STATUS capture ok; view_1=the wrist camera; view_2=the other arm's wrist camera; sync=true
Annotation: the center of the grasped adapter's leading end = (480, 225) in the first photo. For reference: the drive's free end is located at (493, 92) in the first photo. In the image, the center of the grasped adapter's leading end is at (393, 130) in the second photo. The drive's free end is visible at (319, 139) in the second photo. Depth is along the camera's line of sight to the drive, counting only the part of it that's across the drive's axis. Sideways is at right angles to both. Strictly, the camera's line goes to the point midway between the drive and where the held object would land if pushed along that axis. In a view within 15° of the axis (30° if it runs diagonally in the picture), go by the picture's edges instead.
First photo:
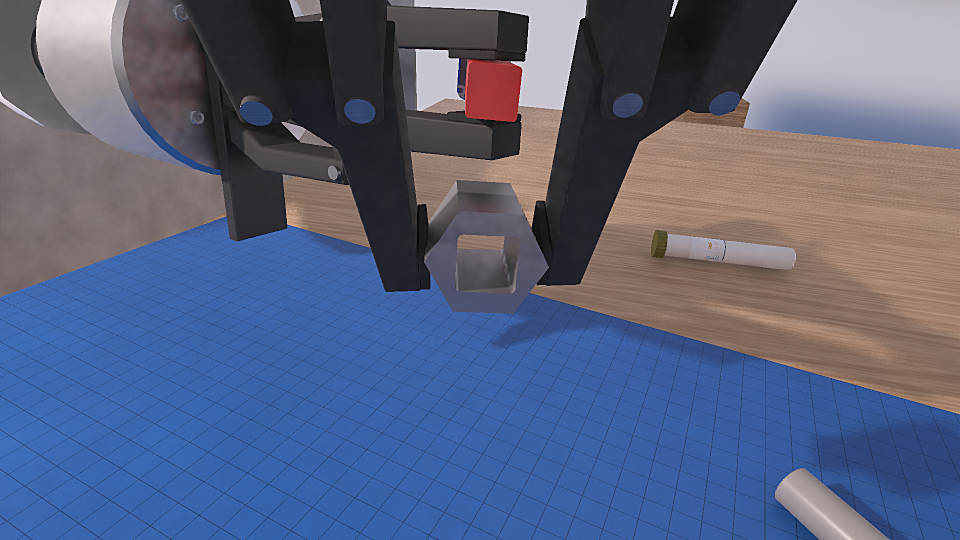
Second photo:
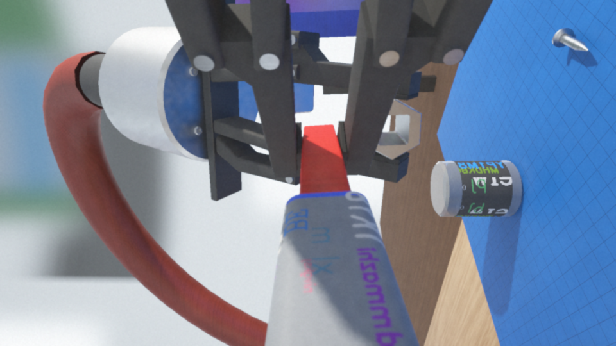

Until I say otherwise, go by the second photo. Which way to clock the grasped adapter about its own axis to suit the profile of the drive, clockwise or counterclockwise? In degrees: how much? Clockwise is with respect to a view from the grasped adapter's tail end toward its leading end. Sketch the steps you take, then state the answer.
Across its leading end, its midline runs from (366, 131) to (420, 129)
Matched to the drive, that would run from (366, 132) to (420, 128)
So it's rolled about 1° counterclockwise
Answer: 1° clockwise
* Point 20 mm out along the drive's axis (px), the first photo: (498, 101)
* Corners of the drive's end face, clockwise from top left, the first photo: (469, 61), (522, 66), (516, 122), (464, 117)
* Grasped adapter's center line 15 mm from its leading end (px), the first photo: (483, 247)
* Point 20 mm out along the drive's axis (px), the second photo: (318, 127)
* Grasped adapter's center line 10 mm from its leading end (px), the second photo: (388, 125)
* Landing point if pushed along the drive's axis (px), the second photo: (396, 133)
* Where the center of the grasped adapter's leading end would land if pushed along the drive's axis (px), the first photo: (479, 219)
